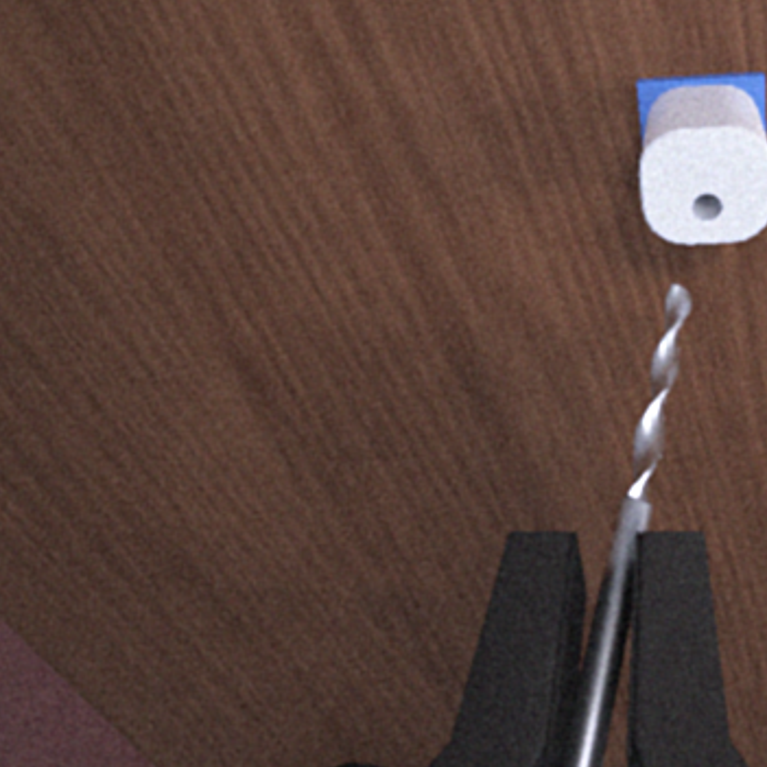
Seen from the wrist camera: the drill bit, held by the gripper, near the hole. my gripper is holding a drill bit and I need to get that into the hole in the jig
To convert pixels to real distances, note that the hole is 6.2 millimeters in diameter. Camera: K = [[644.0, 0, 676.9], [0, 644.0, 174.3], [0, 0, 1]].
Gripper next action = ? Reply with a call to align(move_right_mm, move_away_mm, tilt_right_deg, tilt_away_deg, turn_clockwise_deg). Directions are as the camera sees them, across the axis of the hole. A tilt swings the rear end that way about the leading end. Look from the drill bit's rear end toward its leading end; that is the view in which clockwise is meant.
align(5.6, -15.0, 11, -23, 0)
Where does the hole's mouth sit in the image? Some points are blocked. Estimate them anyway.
(707, 207)
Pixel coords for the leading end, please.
(681, 291)
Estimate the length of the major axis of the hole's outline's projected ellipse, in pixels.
31
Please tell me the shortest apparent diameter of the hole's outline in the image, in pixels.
27
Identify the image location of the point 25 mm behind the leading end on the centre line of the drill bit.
(655, 412)
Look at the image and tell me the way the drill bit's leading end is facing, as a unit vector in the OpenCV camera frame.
[0.18, -0.72, 0.67]
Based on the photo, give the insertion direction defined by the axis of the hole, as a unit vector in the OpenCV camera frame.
[0.01, -0.41, 0.91]
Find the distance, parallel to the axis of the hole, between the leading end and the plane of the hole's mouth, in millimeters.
7 mm
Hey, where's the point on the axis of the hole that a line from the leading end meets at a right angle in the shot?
(708, 224)
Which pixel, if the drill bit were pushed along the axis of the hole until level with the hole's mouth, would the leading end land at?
(681, 271)
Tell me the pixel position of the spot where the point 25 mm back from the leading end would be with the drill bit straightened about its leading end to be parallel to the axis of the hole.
(680, 378)
